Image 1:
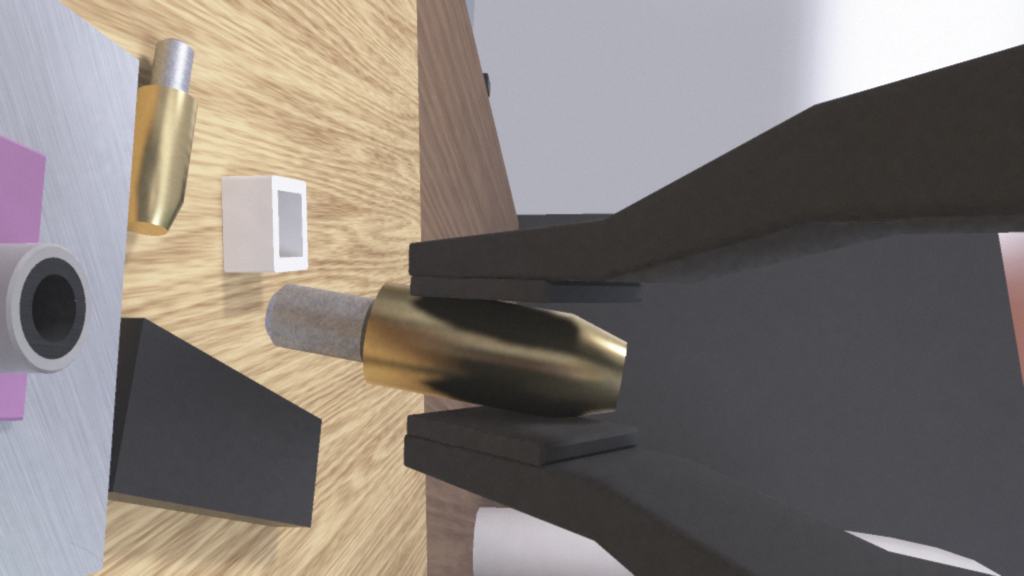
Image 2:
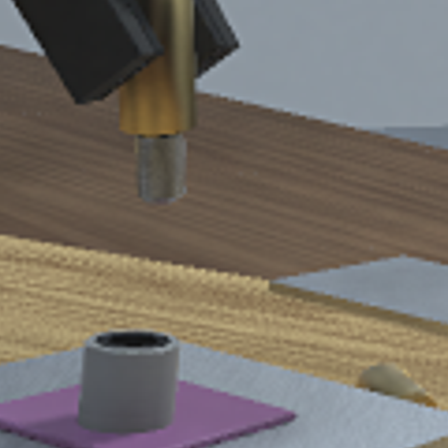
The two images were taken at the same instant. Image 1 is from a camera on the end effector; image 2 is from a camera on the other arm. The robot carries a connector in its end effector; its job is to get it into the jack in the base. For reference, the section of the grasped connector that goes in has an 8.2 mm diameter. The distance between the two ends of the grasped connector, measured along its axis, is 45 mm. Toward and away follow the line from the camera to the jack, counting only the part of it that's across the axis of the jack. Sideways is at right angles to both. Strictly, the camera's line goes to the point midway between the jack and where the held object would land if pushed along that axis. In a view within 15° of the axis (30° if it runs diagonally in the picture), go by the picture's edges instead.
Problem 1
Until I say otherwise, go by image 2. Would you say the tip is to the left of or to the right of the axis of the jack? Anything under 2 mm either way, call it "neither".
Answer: Right
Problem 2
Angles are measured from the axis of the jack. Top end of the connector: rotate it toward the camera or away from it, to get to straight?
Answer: Away
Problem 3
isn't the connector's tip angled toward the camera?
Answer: no
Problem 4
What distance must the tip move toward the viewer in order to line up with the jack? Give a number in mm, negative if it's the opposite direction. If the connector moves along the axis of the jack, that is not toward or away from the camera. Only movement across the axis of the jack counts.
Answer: -3
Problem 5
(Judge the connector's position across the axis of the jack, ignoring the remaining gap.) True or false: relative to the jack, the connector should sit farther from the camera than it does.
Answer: True
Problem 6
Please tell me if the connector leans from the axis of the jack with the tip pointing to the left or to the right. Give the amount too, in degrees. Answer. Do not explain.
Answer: 6.6° right
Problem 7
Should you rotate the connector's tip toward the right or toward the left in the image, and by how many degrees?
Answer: Toward the left, 6.6°
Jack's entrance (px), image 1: x=54, y=308
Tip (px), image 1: x=274, y=313
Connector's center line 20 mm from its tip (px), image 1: x=426, y=341
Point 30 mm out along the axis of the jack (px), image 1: x=283, y=307
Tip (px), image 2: x=161, y=199
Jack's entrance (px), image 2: x=133, y=340
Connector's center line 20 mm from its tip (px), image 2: x=157, y=93
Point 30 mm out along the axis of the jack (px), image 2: x=147, y=180
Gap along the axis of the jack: 27 mm
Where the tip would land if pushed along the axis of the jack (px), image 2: x=148, y=345
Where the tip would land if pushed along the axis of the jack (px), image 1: x=74, y=313
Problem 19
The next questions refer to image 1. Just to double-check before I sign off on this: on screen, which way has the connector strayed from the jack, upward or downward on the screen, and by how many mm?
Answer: Downward, 1 mm
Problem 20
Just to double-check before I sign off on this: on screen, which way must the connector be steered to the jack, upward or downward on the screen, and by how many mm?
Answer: Upward, 1 mm
